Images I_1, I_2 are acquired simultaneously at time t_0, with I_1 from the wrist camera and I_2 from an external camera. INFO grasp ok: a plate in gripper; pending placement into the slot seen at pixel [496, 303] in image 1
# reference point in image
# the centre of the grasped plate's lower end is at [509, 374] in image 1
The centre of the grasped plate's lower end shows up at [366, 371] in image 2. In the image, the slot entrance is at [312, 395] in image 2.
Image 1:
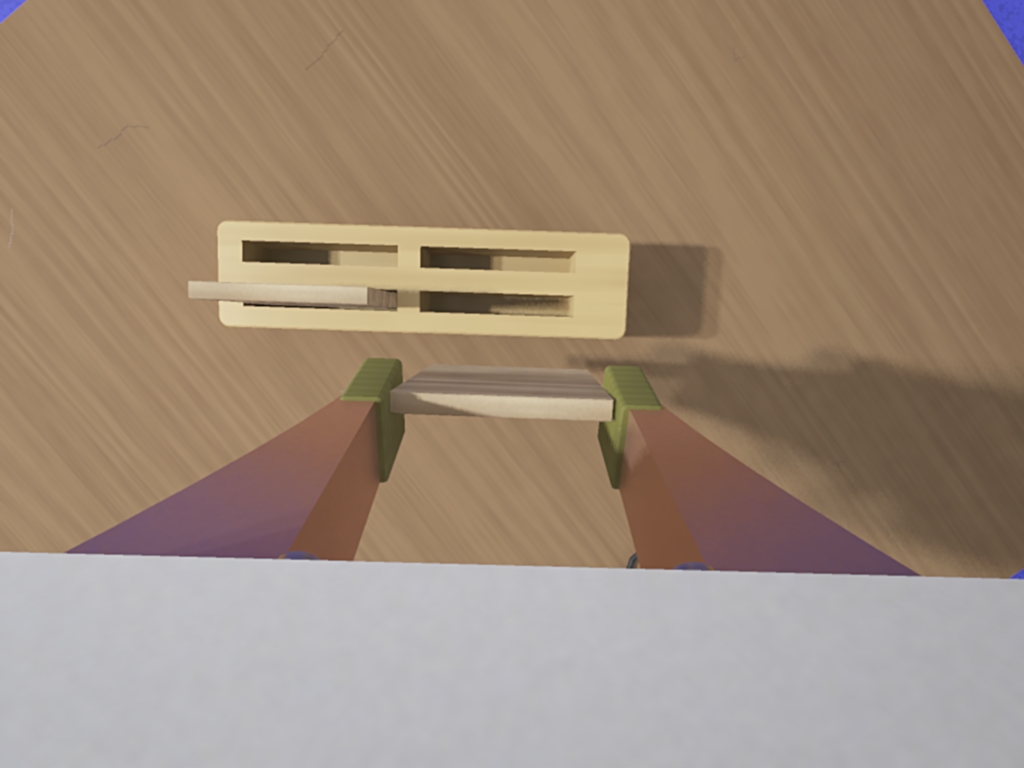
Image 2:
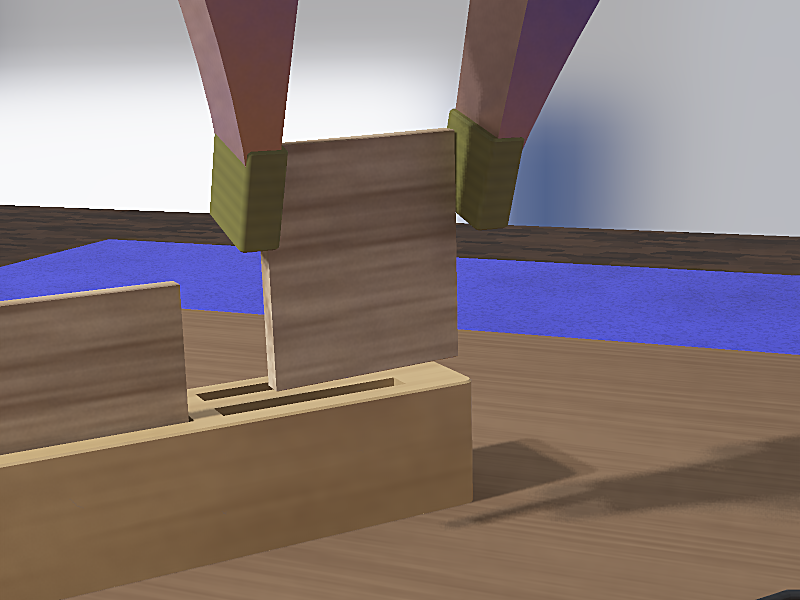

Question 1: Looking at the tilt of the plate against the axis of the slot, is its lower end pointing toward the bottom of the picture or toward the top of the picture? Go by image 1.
Up
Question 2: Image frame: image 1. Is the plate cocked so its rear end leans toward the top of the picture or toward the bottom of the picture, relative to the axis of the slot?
Down
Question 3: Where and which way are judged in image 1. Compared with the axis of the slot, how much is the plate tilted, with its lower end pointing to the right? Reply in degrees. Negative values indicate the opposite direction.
1
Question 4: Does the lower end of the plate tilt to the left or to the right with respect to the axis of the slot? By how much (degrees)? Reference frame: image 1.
Right, 1°
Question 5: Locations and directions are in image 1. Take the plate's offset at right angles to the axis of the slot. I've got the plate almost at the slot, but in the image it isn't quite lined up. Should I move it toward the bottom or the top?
top
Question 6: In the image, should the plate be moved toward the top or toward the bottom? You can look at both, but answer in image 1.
Top
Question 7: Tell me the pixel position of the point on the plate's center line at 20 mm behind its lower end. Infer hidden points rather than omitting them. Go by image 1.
[506, 384]
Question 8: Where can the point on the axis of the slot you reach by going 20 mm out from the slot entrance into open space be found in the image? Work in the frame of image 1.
[494, 301]
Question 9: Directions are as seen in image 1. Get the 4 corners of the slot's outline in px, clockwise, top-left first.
[419, 290], [574, 295], [573, 317], [419, 312]
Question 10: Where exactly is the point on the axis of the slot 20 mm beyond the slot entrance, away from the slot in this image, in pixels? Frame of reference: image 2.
[309, 309]
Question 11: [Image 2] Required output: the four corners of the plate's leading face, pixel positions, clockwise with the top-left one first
[268, 386], [448, 351], [458, 356], [276, 392]
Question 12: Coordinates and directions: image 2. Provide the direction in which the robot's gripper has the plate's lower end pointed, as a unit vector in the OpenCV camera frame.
[0.03, 0.97, 0.26]
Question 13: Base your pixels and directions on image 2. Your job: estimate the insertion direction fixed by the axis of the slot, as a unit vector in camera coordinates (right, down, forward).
[0.02, 0.98, 0.21]
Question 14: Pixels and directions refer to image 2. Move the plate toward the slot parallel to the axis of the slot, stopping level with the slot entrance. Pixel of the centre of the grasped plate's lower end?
[367, 415]
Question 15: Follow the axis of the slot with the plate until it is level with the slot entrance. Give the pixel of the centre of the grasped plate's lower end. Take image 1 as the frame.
[509, 371]
